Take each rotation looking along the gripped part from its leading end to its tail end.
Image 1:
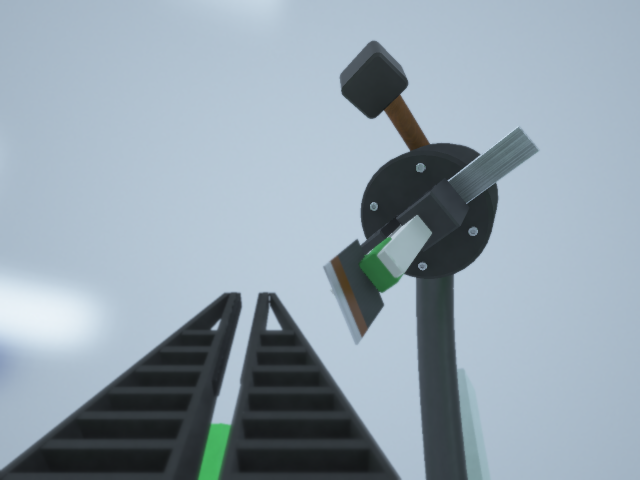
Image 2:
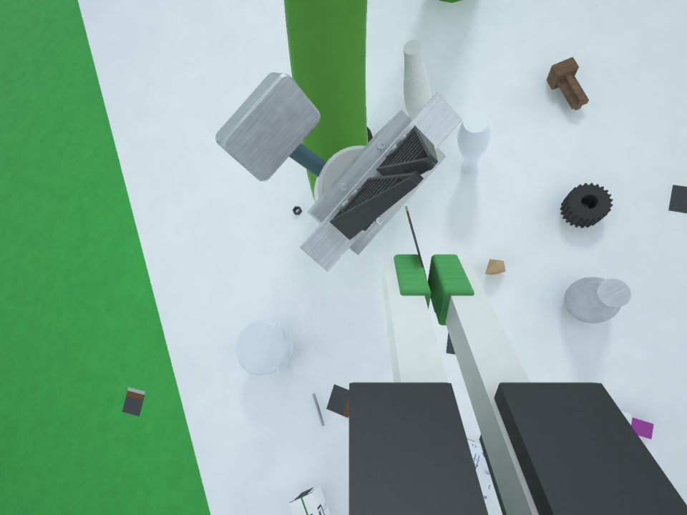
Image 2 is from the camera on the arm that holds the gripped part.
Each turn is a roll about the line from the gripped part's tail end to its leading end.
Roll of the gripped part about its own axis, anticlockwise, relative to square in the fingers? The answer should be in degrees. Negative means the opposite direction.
-19
